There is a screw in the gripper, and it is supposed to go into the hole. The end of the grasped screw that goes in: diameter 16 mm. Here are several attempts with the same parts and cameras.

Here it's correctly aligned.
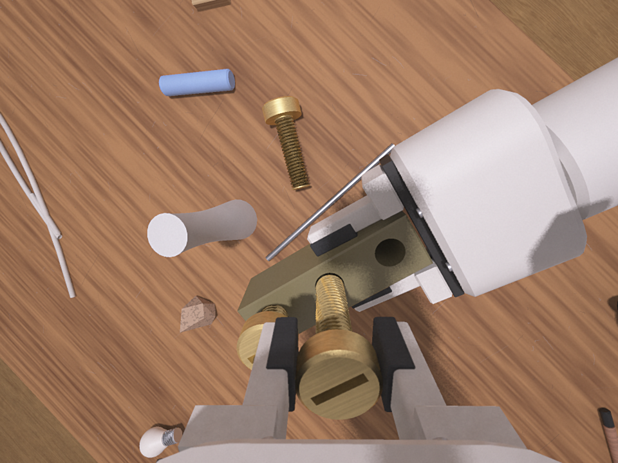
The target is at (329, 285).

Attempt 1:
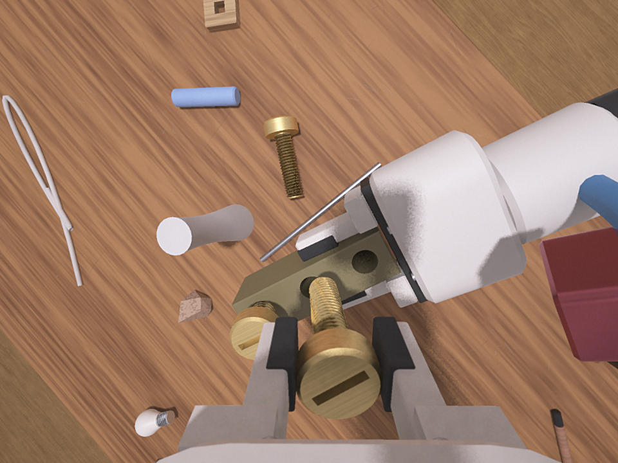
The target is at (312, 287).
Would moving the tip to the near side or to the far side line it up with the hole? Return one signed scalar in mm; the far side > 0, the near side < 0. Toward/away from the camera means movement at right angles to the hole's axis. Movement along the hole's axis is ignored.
13.5

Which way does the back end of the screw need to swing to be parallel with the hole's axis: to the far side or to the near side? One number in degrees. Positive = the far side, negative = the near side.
1

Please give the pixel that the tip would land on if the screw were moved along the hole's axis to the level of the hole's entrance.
(322, 269)

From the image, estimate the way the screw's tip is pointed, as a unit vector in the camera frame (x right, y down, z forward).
[-0.04, -0.30, 0.95]

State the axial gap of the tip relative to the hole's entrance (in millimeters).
25.1 mm

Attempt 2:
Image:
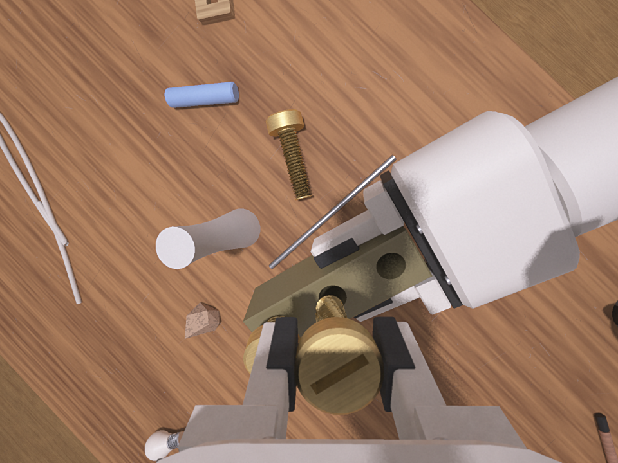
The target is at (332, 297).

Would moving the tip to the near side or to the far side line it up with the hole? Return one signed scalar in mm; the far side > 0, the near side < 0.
-2.8

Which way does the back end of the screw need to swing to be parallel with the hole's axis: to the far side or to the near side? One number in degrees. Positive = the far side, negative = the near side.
15

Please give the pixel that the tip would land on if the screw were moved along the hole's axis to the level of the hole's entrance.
(329, 302)

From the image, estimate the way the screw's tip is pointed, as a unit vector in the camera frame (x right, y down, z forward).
[0.02, -0.06, 1.00]

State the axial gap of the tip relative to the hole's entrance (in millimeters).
6.7 mm

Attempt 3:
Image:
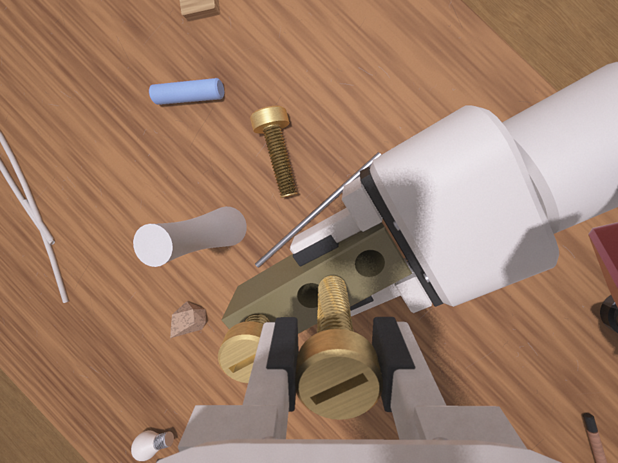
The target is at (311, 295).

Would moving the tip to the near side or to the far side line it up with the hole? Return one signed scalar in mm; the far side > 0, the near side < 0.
6.0

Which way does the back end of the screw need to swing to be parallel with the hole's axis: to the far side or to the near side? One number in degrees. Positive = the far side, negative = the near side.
1

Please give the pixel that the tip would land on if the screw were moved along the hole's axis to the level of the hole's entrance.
(332, 285)

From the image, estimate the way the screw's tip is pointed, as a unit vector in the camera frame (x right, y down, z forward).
[0.04, -0.32, 0.95]

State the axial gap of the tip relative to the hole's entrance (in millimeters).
2.0 mm
